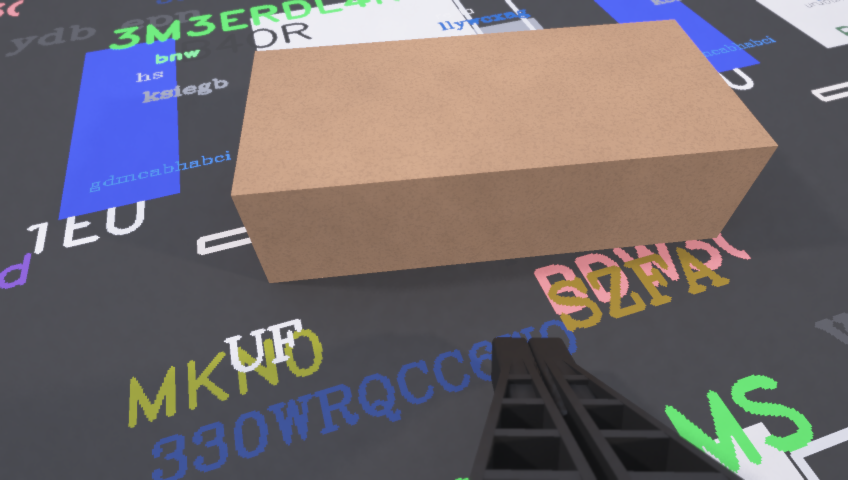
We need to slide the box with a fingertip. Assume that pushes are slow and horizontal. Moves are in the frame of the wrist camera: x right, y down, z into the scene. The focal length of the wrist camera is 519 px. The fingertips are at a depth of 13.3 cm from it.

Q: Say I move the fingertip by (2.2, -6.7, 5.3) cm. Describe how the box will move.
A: It slides, and turns counterclockwise by about 30° (seen from above).

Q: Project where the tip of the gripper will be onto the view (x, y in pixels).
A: (559, 139)

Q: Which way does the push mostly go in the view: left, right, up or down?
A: up

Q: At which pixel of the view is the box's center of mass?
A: (483, 143)

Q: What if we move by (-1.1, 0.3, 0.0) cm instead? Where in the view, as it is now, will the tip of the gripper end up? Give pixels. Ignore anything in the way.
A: (484, 369)

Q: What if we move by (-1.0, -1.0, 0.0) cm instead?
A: (486, 320)

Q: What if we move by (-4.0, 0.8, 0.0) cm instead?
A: (371, 390)

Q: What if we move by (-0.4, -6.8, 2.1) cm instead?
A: (499, 112)
